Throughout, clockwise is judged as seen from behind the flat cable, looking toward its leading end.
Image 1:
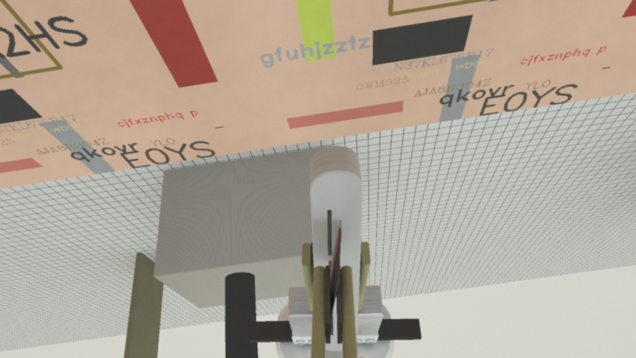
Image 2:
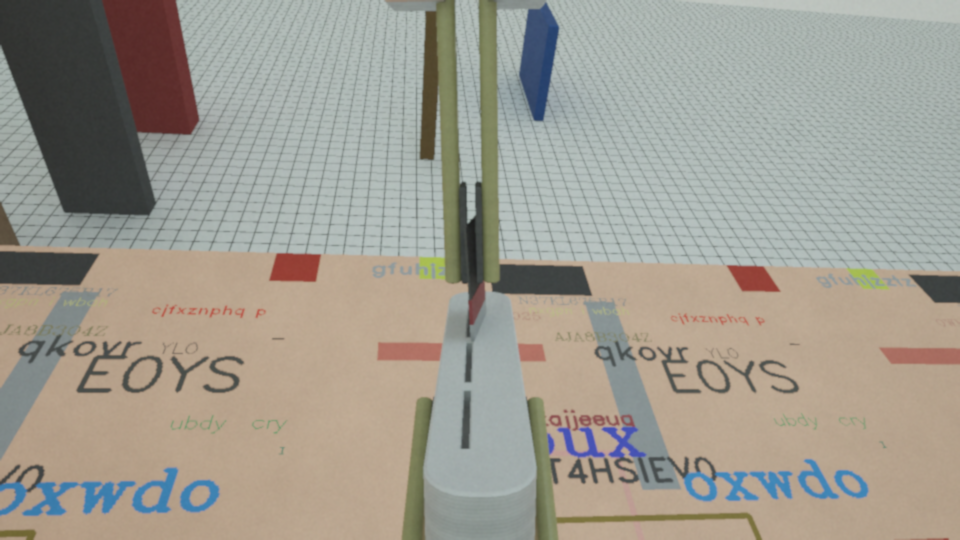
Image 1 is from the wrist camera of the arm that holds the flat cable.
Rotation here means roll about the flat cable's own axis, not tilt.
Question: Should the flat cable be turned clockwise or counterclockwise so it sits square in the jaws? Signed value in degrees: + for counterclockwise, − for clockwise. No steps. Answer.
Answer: 8.3

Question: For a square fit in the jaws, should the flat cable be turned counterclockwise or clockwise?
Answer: Counterclockwise
